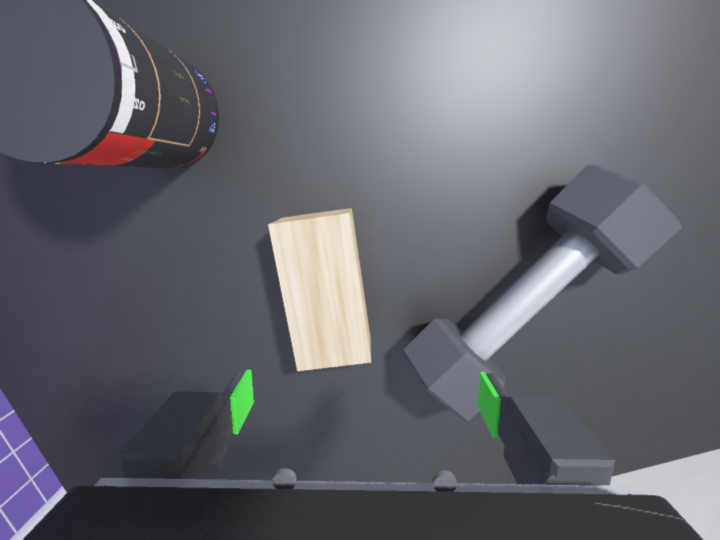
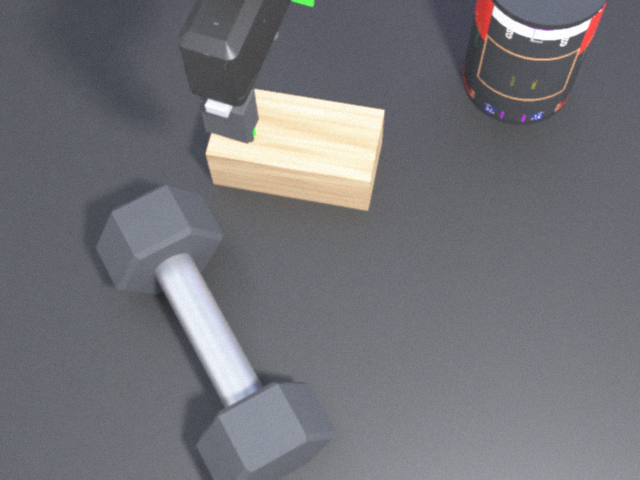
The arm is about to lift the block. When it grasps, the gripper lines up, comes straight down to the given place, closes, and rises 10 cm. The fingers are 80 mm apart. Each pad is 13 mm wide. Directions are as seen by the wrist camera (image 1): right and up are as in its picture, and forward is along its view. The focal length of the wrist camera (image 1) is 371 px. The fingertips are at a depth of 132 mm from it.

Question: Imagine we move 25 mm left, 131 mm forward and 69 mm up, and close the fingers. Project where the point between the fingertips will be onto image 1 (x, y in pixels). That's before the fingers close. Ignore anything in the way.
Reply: [326, 230]

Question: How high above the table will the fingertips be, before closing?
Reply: 12 mm

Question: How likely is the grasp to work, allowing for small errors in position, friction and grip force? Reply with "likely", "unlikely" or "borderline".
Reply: likely

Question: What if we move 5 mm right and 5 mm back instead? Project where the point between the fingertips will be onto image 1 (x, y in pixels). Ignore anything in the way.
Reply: [379, 392]

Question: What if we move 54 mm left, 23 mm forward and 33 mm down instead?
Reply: [235, 448]

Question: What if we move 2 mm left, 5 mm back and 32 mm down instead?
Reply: [358, 484]

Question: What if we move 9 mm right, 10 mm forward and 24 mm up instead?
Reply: [389, 316]
